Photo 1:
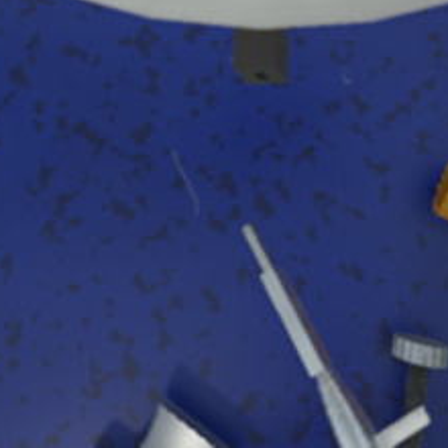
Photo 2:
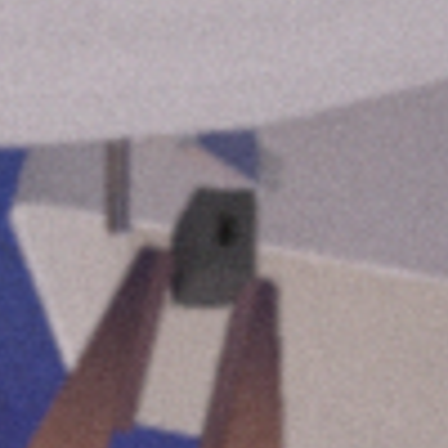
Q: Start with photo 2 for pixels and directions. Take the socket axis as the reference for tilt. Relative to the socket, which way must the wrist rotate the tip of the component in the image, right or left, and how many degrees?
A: Left, 31 degrees
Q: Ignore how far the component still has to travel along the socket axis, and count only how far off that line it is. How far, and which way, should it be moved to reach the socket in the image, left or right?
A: 1.5 mm left
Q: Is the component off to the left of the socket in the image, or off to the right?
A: It's off to the right.
